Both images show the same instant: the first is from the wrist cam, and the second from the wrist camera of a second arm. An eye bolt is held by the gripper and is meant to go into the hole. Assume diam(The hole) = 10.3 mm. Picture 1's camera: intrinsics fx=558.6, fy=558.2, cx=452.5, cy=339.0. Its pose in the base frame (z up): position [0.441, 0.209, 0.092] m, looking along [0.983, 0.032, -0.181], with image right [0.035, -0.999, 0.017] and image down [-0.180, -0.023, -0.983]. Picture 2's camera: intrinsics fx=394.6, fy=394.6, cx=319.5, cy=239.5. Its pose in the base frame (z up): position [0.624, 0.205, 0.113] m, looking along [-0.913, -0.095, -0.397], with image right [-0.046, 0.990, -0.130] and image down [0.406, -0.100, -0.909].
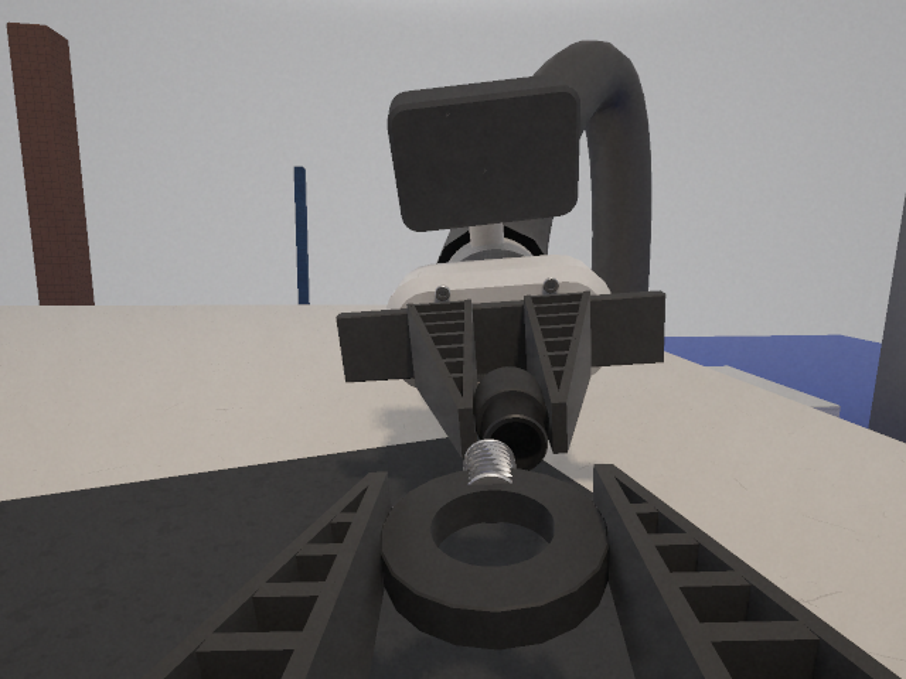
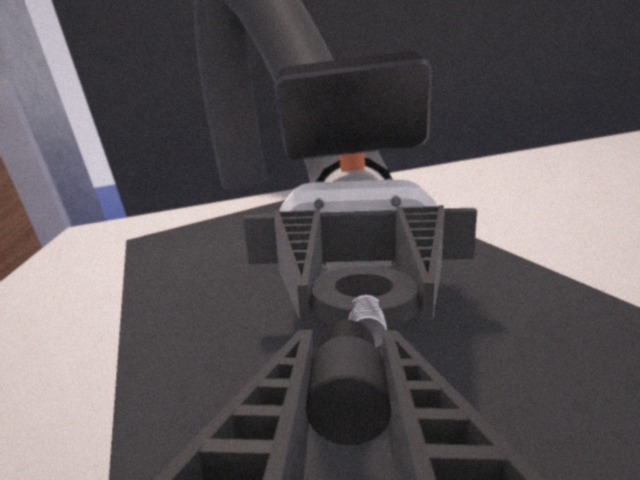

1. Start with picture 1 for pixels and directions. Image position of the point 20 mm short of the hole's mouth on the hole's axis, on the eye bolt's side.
(523, 504)
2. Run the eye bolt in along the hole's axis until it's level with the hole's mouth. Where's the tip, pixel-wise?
(488, 448)
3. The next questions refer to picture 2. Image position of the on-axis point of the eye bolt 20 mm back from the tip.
(364, 299)
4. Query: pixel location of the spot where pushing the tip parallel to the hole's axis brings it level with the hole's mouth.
(369, 344)
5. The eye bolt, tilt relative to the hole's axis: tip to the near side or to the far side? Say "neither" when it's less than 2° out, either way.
neither
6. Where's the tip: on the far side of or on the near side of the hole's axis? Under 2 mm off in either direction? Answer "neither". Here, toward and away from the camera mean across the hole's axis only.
neither
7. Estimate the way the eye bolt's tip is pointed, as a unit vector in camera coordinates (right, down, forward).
[-0.06, 0.30, -0.95]
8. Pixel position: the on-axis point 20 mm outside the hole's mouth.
(347, 305)
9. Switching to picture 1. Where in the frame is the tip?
(489, 461)
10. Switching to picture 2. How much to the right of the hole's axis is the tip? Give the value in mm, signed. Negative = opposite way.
5
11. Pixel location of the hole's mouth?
(347, 342)
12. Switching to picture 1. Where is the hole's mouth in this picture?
(515, 445)
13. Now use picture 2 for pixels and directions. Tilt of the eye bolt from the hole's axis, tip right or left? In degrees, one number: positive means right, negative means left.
0
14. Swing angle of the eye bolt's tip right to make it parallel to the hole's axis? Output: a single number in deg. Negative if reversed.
0
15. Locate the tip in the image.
(368, 333)
